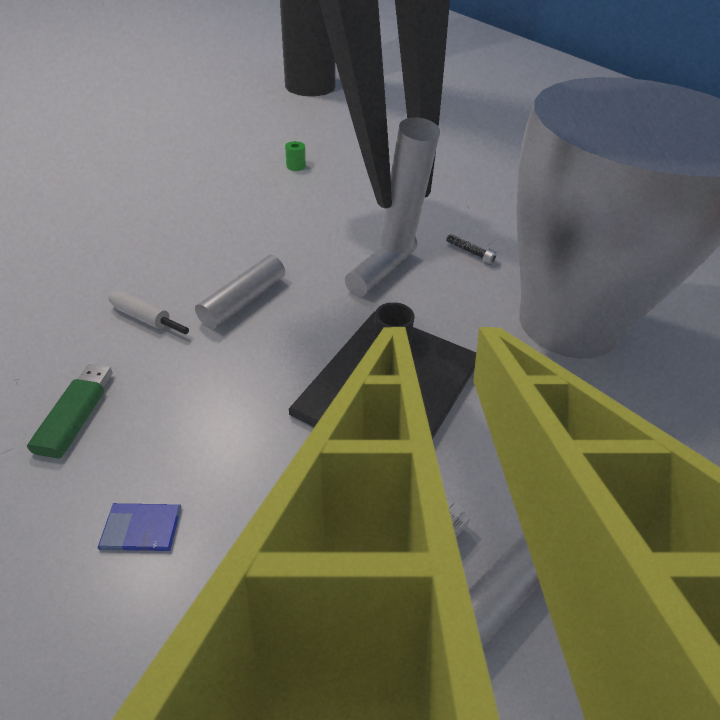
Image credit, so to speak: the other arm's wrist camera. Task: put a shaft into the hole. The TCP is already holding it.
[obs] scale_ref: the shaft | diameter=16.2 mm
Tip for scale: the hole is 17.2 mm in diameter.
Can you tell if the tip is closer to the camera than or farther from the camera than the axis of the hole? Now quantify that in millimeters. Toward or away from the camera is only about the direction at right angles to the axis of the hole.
5.9 mm farther
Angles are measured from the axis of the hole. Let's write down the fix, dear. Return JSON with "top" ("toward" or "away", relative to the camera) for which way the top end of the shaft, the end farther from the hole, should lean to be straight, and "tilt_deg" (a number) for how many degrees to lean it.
{"top": "away", "tilt_deg": 7.5}
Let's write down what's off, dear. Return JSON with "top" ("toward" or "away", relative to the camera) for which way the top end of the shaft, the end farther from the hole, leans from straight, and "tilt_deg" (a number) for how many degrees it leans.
{"top": "toward", "tilt_deg": 7.5}
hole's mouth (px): x=394, y=314
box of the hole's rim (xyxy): [378, 304, 411, 326]
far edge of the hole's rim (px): x=395, y=304
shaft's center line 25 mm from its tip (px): x=405, y=198
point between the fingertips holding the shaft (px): x=404, y=202
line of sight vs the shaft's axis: 49.1°
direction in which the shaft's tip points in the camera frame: [-0.10, 0.59, 0.80]
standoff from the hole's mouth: 40.5 mm
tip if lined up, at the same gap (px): x=401, y=249
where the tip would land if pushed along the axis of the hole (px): x=390, y=307
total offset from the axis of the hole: 6.6 mm
